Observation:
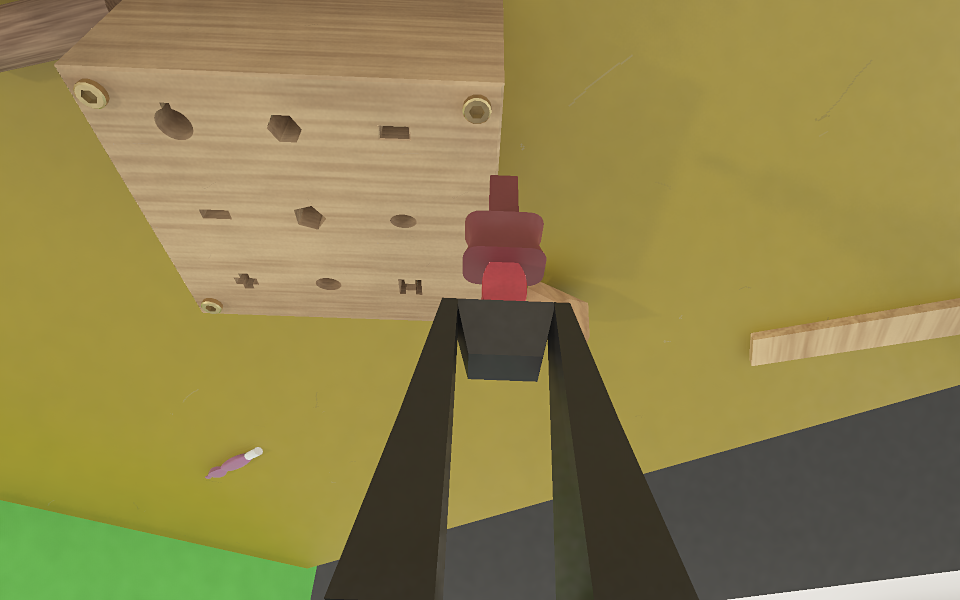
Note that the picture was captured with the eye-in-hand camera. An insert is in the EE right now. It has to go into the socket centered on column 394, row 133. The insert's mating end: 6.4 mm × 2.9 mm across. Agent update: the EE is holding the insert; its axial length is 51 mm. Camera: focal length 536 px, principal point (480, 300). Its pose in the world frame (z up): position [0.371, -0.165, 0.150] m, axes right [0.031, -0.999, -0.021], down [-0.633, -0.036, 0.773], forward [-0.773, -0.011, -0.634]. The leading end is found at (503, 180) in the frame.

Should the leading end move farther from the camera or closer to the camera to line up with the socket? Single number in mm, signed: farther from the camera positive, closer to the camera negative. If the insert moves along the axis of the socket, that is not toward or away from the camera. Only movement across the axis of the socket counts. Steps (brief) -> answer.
Leading end at (503, 180), socket at (394, 133)
Gap along the axis ≈ 4.4 mm
Pushed straight in, it lands at (503, 168)
Its miss has a component of 22.5 px farther from the camera
Scale that way ≈ 3.66 px/mm
Offset = 22.5 / 3.66 = 6.1 mm
Answer: -6.1

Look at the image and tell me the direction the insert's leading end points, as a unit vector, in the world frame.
[0.00, -0.01, -1.00]

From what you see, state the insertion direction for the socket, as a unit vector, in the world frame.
[0.00, 0.00, -1.00]

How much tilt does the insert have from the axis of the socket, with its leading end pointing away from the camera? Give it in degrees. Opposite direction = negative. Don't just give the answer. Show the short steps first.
If it were straight, the insert would be seen about 38° from end-on
It's seen about 38° from end-on
Its tail end leans 38 - 38 = 0°
Answer: 0

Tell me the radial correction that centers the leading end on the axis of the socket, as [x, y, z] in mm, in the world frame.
[8.5, 25.1, 0.0]

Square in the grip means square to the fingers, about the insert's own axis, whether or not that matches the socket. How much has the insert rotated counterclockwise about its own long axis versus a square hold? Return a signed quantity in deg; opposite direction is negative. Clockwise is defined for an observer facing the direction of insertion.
0

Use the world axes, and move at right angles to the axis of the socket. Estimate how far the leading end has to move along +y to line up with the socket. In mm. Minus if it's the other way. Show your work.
Move right ≈ -25.8 mm, along [-0.09, -1.00, 0.00]
Move farther from the camera ≈ -6.2 mm, along [-1.00, 0.09, 0.00]
y: -25.8 × -1.0 + -6.2 × 0.09 = 25.2 mm
Answer: 25.2
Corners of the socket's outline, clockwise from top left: (378, 126), (408, 127), (409, 139), (379, 138)
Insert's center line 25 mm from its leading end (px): (503, 258)
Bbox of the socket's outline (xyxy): [378, 126, 409, 139]
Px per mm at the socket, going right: 4.5
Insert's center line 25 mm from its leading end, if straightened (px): (504, 258)
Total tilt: 0°
